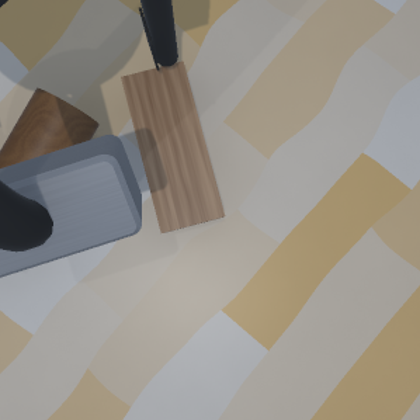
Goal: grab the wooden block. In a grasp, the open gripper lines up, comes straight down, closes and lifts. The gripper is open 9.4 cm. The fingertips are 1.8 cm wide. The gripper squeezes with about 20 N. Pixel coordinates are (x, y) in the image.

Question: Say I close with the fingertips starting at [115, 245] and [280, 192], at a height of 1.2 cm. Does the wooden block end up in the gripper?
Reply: Yes
